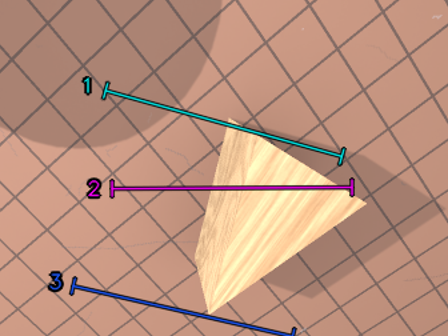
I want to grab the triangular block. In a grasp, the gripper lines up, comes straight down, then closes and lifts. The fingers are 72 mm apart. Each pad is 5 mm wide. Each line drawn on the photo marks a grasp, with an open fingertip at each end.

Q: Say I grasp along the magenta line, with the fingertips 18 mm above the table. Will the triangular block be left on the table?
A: No.
